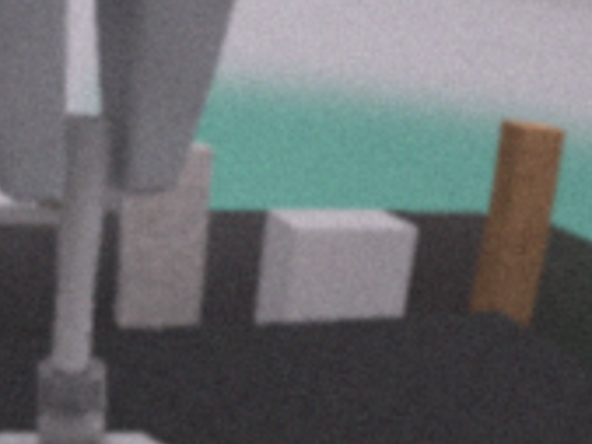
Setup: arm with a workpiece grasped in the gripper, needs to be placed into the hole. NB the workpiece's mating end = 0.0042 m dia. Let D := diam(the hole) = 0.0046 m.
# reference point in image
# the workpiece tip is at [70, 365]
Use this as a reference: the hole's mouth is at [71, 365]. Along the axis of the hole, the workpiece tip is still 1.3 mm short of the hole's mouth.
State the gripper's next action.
Swing the workpiece's rear end 3 degrees to the left and 3 degrees nearer to the camera, pivoting on its tip. Shift the workpiece 3 mm further from the camera. Then push it straight in.
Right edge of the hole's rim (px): [90, 365]
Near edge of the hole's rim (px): [71, 373]
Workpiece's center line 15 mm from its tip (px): [77, 245]
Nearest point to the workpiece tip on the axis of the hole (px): [71, 356]
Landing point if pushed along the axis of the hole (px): [70, 374]
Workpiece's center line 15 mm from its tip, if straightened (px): [70, 246]
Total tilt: 4 degrees
